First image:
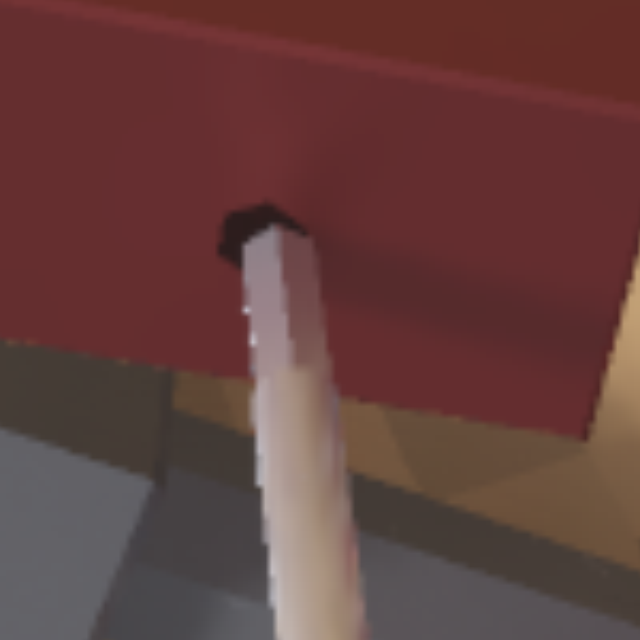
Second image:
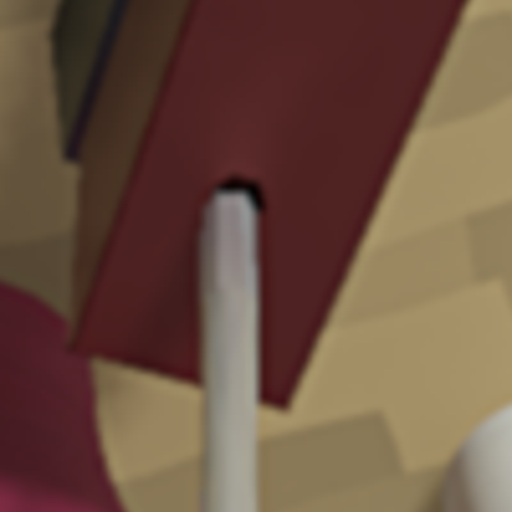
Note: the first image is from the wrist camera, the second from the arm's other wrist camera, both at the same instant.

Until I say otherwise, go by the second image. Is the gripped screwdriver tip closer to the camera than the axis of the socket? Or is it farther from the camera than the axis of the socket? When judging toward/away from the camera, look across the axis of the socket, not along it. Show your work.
The second image: tip at [229, 210], socket at [238, 199]
The first image: tip at [278, 257], socket at [261, 241]
Let g be the gap along the axis, d the offset away from the second image's camera, and s the offset to the right in the second image
s ≈ -0.7 mm
In the second image it looks 0.7 mm out along the axis: 0.53 g + 0.85 d = 0.7
In the first image it looks 0.6 mm out along the axis: 0.59 g - 0.2 d - 0.78 s = 0.6
Solving: g = 0.3 mm, d = 0.6 mm
Answer: farther
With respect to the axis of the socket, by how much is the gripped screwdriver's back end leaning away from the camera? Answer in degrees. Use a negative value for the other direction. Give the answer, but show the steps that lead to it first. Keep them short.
Tip at [229, 210]
20 mm back along its center line: [228, 412]
If it were straight, that would be at [229, 384]
The difference has a component of 29.2 px farther from the camera
At about 12.86 px/mm, that's 29.2 / 12.86 = 2.3 mm
Its back end leans asin(2.3 / 20) = 7° that way, so its tip points closer to the camera
Answer: 7
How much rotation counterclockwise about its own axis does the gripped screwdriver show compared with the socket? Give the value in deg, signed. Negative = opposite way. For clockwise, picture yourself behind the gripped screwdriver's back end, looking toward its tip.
13
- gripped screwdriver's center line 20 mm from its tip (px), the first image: [313, 557]
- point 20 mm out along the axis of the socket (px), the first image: [238, 547]
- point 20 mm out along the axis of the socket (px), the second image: [240, 373]
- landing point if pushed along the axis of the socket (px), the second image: [229, 207]
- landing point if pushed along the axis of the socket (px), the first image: [278, 252]
